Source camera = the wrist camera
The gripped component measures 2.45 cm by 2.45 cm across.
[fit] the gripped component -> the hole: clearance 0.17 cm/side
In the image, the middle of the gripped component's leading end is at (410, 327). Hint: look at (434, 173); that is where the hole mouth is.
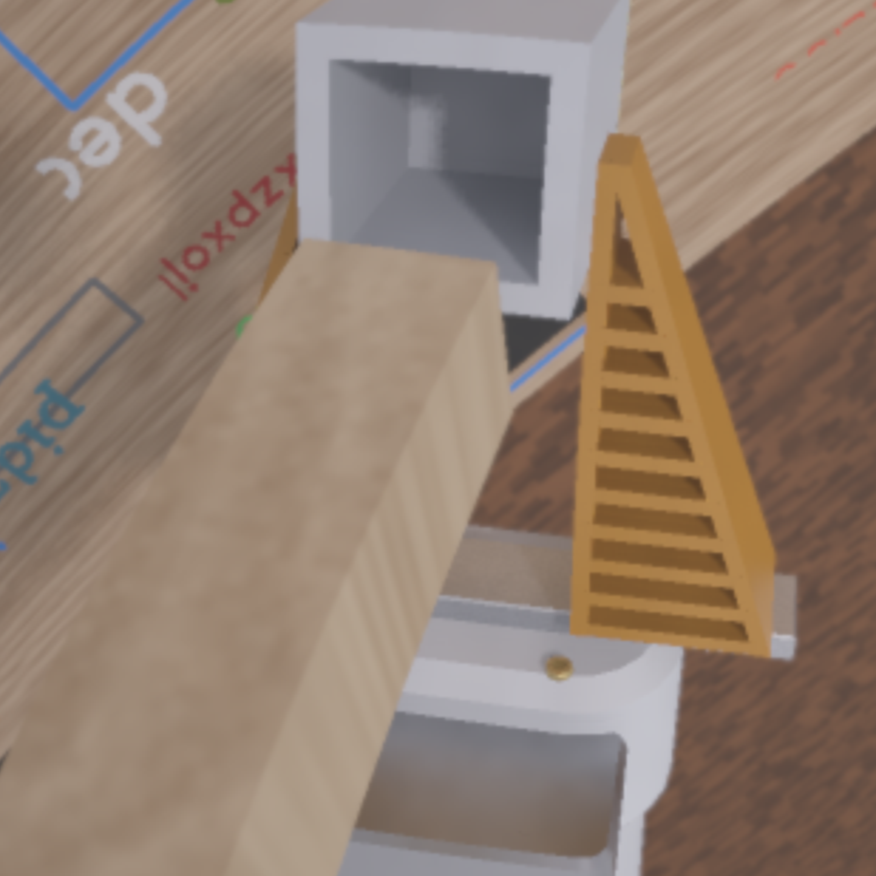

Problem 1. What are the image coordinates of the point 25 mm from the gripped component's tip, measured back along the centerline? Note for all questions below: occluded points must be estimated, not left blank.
(332, 479)
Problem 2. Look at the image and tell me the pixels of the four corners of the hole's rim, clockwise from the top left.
(328, 58), (551, 75), (538, 285), (331, 265)
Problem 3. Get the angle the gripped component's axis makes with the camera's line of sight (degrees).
48.1
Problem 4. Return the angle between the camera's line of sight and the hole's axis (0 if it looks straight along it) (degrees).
25.1
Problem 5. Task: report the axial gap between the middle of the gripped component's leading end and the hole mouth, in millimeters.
11
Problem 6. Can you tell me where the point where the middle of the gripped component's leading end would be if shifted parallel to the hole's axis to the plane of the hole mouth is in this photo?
(433, 288)
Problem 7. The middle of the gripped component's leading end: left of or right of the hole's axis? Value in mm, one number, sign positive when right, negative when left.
-2
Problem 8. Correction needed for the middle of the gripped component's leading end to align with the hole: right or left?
Right
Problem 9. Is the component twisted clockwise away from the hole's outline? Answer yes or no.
No
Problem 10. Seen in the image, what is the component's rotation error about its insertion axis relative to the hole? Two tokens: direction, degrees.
anticlockwise 2.3
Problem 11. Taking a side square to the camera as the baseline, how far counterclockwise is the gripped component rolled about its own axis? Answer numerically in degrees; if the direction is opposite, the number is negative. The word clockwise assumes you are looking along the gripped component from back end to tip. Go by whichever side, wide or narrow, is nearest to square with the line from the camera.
28.2
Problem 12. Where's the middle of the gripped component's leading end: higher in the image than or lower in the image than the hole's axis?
Lower
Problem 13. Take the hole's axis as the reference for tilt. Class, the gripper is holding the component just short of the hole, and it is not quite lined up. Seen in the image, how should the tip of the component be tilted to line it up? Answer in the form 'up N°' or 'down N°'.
down 14.1°
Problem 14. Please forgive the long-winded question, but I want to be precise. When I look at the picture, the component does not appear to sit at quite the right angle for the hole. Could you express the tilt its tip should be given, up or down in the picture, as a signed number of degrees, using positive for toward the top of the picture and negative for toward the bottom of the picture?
-14.1°
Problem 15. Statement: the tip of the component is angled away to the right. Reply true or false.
true
